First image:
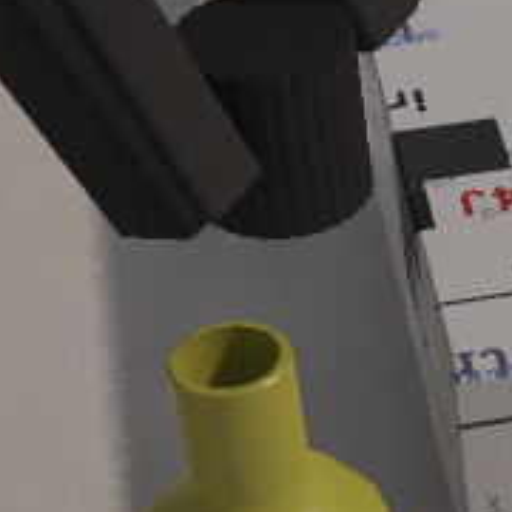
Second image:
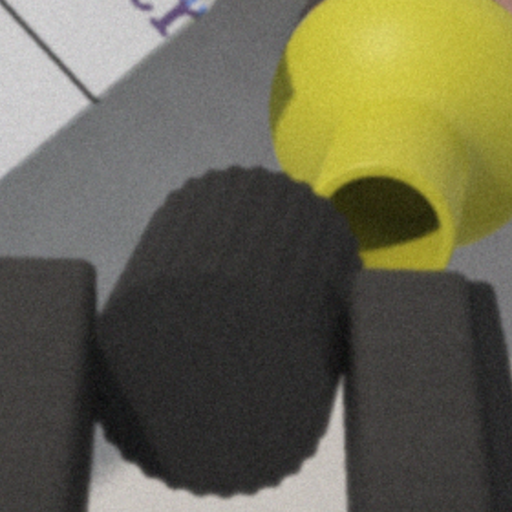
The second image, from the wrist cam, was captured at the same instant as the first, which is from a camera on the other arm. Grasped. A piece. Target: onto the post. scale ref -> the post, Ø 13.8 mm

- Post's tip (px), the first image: (229, 356)
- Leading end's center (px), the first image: (286, 190)
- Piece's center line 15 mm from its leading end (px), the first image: (266, 66)
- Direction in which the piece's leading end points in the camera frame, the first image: [0.03, 0.74, 0.67]
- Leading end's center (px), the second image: (252, 269)
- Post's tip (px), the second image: (379, 232)
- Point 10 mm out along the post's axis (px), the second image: (366, 282)
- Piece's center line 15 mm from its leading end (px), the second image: (216, 359)
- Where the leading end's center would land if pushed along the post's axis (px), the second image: (288, 179)
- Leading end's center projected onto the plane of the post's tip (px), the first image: (308, 327)

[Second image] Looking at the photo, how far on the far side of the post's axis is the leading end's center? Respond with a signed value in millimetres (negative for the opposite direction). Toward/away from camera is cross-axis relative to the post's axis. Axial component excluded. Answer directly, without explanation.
-2.0

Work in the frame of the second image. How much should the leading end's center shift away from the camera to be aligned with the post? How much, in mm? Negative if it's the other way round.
2.0

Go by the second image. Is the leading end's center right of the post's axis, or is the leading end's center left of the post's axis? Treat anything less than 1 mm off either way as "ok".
Left
